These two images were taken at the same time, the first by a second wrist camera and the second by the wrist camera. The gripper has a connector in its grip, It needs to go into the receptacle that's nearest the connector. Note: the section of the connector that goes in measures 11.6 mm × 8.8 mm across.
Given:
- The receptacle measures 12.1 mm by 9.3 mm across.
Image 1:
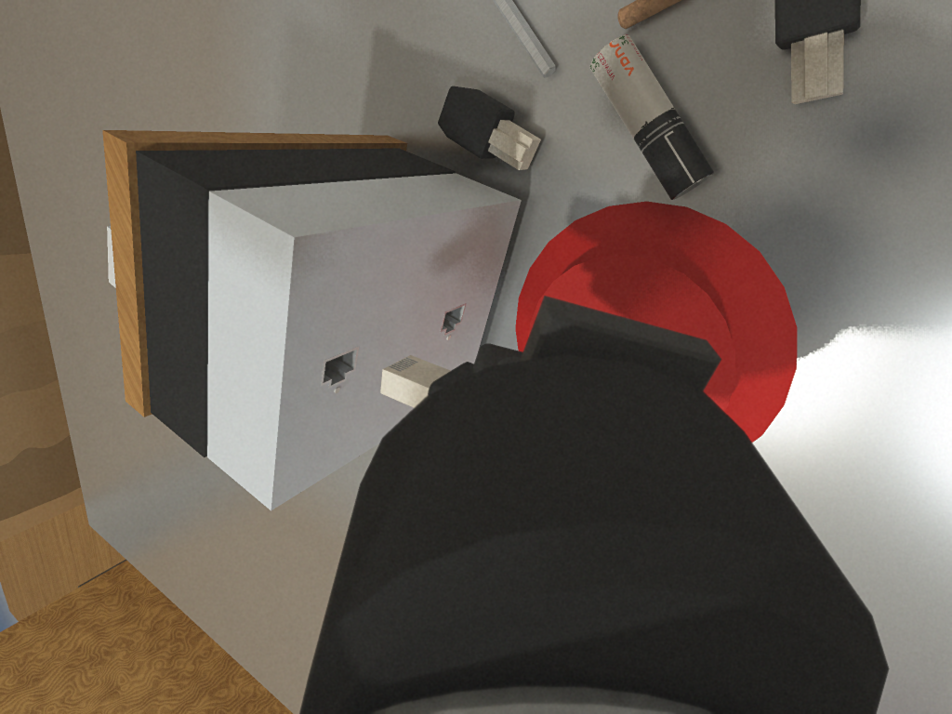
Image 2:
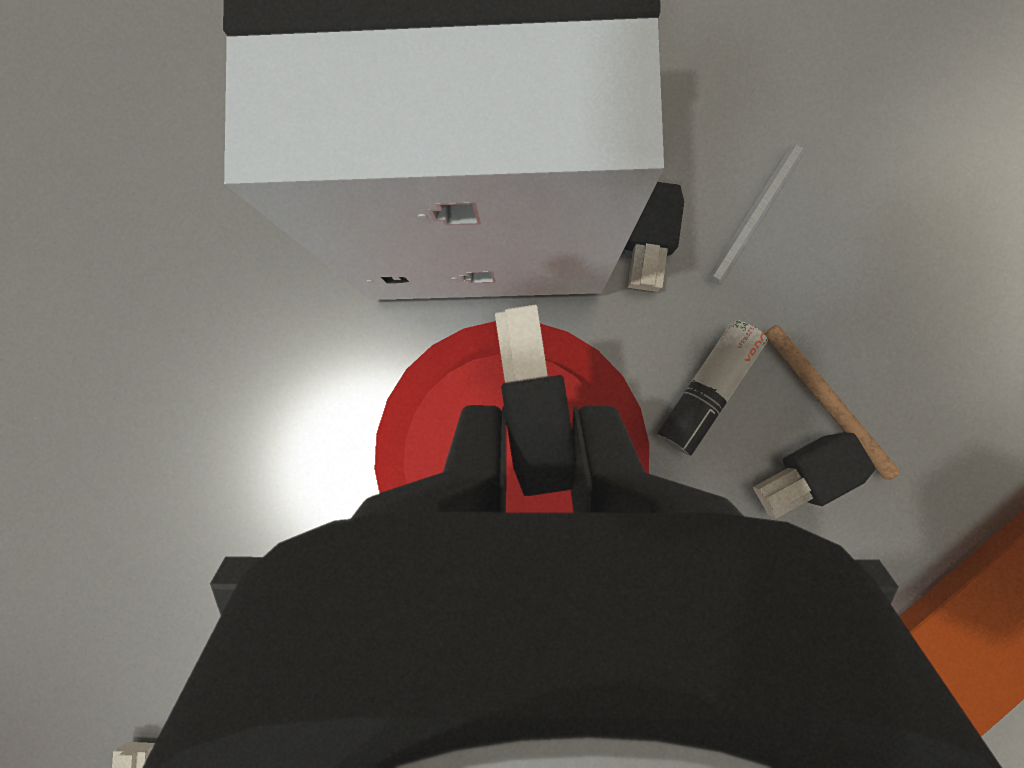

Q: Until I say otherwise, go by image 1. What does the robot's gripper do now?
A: Tilt the connector's tail end 8° toward the bottom of the picture, pivoting on its leading end. Roll it 2° anticlockwise, as seen from its tail end. Shift the connector 6.1 mm toward the bottom of the picture and 14.0 mm away from the viewer. Then slide it straight in.

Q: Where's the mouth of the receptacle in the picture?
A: (340, 365)

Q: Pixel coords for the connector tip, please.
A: (395, 373)

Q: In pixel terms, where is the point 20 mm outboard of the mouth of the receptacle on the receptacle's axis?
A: (391, 399)

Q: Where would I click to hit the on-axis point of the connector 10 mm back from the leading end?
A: (428, 386)

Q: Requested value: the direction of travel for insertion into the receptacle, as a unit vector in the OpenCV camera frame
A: [-0.81, -0.45, 0.38]

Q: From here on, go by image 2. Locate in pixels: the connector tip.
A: (520, 310)

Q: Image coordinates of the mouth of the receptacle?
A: (459, 214)

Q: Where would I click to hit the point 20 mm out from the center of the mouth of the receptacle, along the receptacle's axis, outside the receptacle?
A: (460, 300)

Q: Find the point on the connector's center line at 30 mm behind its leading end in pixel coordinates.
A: (541, 448)

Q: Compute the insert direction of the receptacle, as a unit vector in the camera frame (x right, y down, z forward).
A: [-0.02, -1.00, 0.08]

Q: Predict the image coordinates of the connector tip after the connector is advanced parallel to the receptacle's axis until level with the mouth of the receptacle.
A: (517, 200)

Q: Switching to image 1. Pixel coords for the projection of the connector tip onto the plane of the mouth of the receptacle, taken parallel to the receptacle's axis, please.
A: (327, 331)

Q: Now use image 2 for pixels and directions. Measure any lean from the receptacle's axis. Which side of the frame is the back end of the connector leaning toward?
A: Right
